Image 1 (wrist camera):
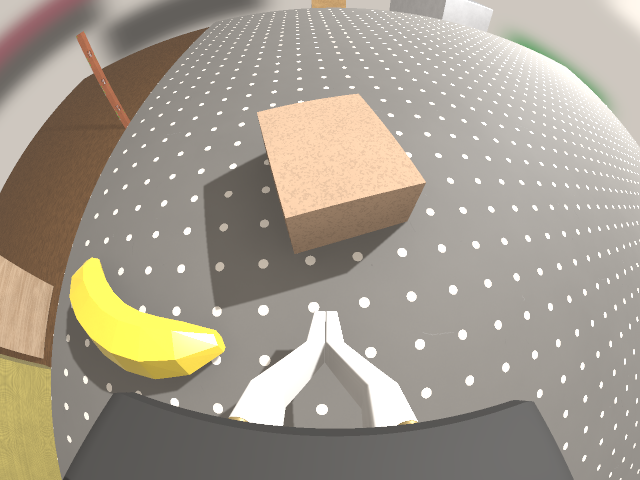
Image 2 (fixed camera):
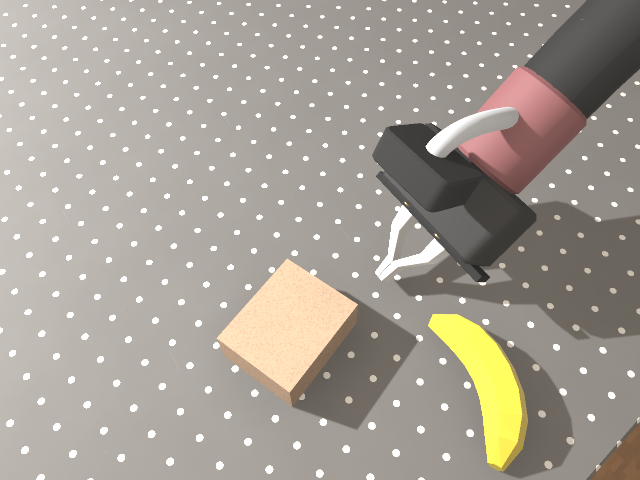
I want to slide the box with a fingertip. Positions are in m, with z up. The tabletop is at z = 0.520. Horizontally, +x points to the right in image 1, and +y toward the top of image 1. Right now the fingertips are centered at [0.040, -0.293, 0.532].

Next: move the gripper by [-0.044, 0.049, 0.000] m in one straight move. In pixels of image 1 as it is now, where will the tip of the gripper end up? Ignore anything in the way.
[237, 222]

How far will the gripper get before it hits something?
All the way

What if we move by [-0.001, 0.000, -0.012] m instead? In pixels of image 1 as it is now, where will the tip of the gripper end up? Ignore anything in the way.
[322, 326]
